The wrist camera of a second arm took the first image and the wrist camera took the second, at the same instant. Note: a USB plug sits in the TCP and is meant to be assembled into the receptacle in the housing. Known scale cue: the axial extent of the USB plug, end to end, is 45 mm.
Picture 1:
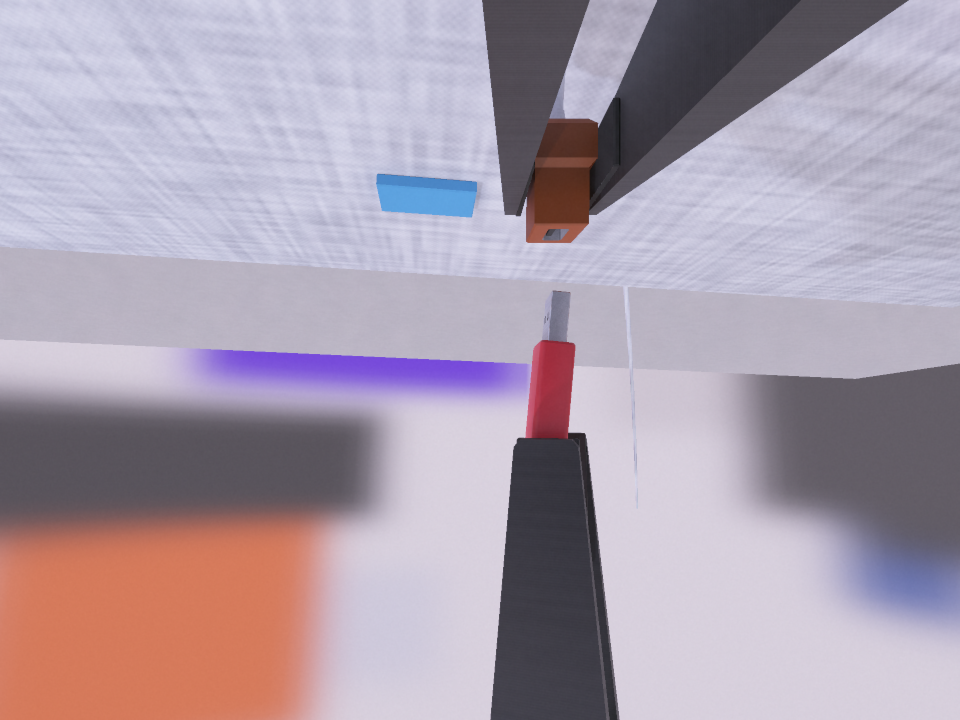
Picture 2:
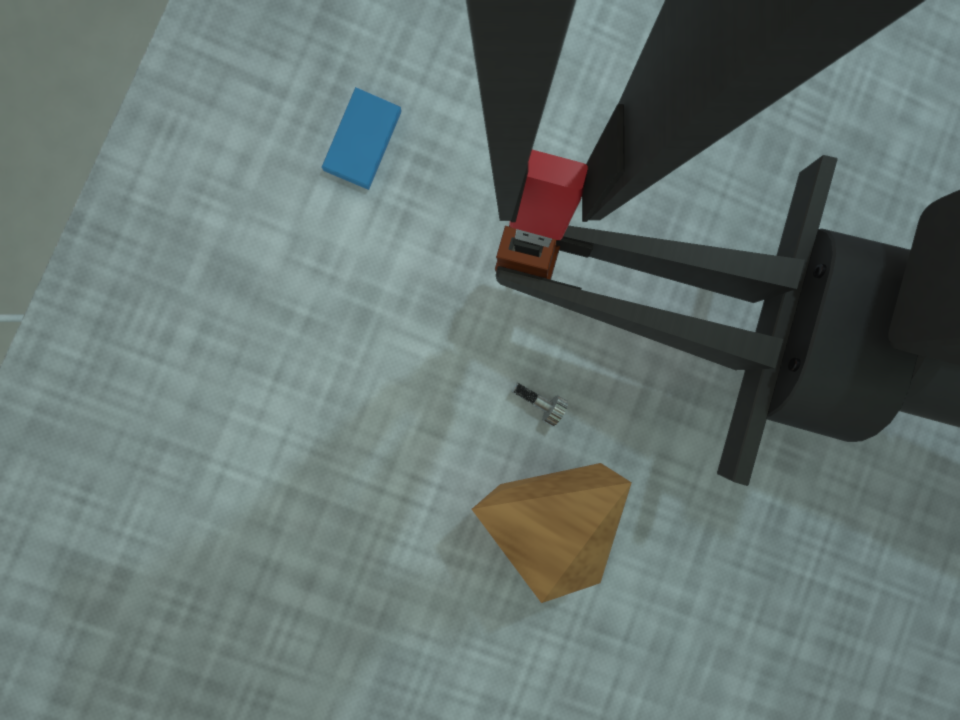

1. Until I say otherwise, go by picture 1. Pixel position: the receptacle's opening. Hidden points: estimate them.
[554, 234]
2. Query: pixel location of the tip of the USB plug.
[557, 296]
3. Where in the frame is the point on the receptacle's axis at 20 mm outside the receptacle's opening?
[554, 315]
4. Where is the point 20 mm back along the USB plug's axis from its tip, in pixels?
[550, 377]
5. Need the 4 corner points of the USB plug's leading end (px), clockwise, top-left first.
[552, 290], [571, 291], [562, 301], [545, 300]
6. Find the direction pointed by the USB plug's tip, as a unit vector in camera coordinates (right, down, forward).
[0.10, -0.99, 0.07]
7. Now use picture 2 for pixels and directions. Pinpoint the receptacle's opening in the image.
[526, 247]
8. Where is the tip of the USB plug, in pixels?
[533, 237]
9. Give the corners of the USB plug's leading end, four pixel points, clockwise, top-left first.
[517, 226], [551, 235], [548, 247], [514, 238]
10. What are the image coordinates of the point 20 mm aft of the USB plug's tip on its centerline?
[541, 212]
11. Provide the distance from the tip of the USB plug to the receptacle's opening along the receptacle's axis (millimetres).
16
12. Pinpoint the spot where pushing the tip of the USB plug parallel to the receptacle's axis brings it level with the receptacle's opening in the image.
[533, 249]
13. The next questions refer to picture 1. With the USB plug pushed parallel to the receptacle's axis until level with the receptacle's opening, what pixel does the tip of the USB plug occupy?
[558, 232]
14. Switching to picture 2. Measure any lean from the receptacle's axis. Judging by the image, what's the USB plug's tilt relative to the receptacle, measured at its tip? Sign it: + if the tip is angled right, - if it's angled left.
-7.9°
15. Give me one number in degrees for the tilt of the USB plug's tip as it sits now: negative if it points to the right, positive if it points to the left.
+7.9°
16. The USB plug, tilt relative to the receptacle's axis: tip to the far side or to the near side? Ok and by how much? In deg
3.3° to the near side
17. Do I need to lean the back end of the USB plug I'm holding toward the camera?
Yes.
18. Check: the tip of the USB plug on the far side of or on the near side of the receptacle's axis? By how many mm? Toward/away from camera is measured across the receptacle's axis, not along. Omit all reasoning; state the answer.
1 mm to the near side
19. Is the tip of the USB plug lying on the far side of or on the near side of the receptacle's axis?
Near side
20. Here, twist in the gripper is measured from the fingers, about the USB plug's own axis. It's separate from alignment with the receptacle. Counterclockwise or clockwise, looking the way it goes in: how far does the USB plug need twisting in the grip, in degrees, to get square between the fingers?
counterclockwise, 15.8 degrees
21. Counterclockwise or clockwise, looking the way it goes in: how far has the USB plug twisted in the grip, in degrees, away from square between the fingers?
clockwise, 15.8 degrees
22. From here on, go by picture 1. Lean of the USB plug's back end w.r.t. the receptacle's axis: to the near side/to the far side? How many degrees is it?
7.2° to the near side
